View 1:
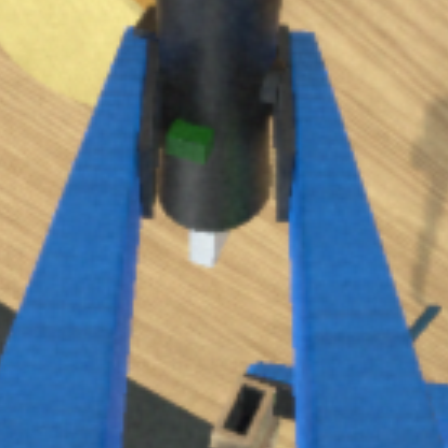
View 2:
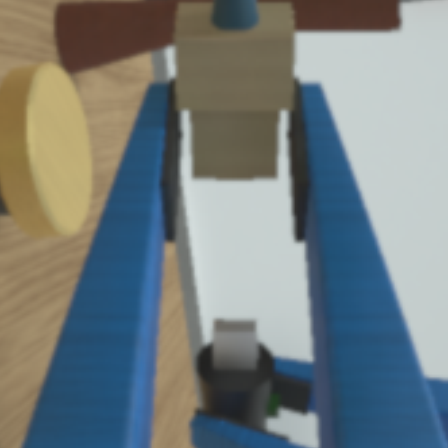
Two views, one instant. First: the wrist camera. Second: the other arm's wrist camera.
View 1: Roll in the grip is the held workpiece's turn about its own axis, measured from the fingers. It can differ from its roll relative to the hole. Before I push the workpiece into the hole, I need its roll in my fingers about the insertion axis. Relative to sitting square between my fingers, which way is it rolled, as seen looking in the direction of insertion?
Clockwise

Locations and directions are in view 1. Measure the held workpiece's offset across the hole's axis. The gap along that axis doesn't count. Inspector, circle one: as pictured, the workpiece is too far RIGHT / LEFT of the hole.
Left

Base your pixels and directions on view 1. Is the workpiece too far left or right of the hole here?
left

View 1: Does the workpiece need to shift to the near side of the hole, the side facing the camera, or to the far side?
near

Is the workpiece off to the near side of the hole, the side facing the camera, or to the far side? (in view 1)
far

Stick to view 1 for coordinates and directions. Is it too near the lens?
No
